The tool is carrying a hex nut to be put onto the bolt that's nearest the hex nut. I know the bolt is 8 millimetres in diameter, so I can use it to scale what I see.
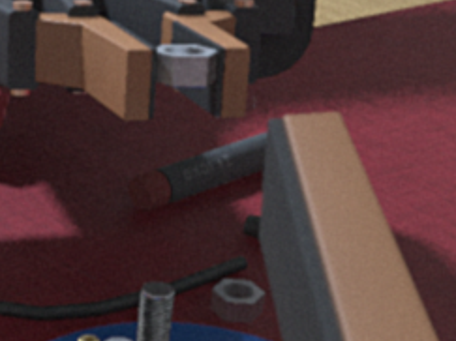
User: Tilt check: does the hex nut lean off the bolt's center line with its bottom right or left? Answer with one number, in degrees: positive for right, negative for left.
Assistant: 2
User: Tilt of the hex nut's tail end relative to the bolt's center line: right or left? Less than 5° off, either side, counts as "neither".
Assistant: neither
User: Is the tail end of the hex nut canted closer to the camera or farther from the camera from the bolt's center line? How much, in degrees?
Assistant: 9° farther
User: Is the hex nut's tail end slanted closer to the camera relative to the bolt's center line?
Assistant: No
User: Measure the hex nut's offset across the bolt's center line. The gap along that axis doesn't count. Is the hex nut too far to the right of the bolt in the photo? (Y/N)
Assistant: Y
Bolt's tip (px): (157, 289)
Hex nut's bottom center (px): (182, 80)
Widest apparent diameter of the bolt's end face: 32 px
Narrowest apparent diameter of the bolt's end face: 16 px
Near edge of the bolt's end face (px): (157, 297)
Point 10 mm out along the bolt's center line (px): (161, 252)
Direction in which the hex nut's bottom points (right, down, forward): [-0.01, 0.95, 0.30]
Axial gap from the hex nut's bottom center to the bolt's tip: 54 mm
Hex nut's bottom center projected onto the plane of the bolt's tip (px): (162, 288)
